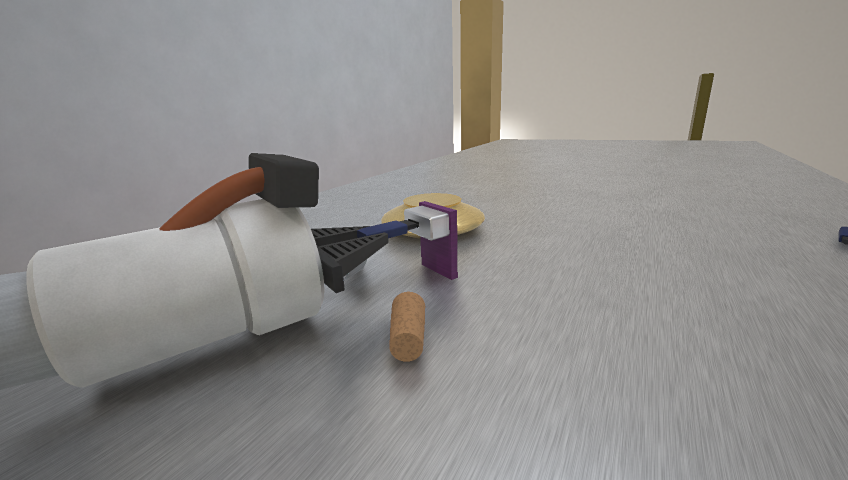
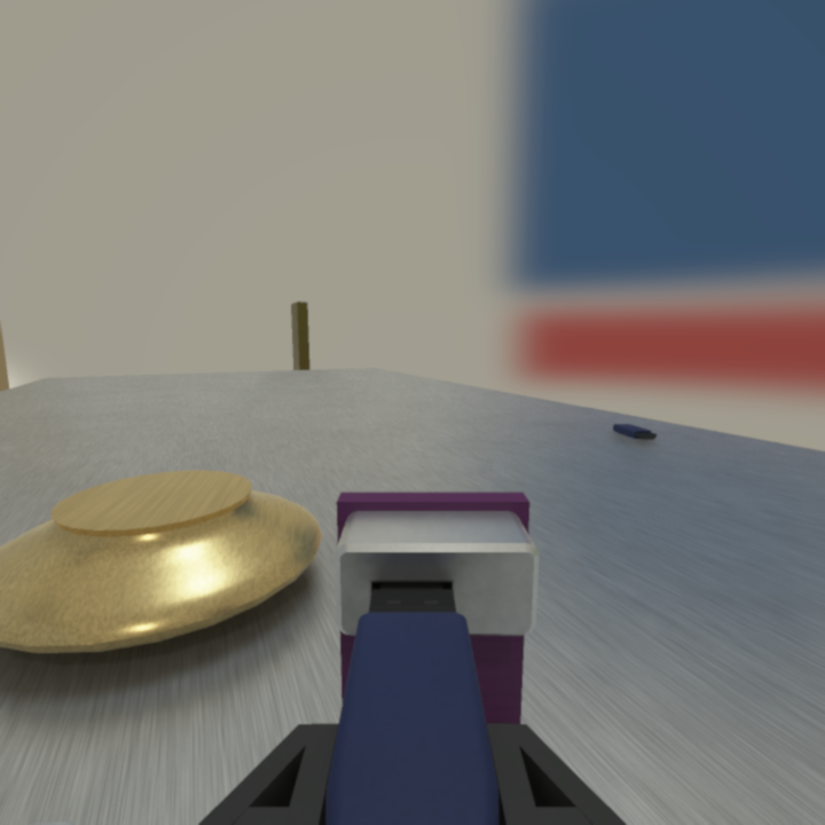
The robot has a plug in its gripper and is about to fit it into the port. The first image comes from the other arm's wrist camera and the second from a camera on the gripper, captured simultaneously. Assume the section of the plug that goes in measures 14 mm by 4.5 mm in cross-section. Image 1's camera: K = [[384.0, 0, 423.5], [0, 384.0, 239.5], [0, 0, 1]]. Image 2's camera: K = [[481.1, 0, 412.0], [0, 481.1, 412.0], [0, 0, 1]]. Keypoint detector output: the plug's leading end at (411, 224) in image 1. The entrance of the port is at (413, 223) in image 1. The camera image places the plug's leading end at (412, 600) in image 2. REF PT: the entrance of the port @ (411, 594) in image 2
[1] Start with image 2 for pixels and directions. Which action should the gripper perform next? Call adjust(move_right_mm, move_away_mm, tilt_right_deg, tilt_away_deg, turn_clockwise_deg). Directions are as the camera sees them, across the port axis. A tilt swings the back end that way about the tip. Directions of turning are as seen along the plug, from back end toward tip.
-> adjust(-0.1, -0.1, 0, 0, 0)
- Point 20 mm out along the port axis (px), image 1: (391, 229)
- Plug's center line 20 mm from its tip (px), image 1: (389, 229)
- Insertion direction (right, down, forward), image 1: [0.80, -0.23, 0.55]
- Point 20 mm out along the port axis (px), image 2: (411, 672)
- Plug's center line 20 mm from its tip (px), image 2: (412, 682)
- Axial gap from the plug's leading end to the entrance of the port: 2.0 mm
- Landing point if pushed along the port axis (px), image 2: (412, 594)
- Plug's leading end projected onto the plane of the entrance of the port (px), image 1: (413, 223)
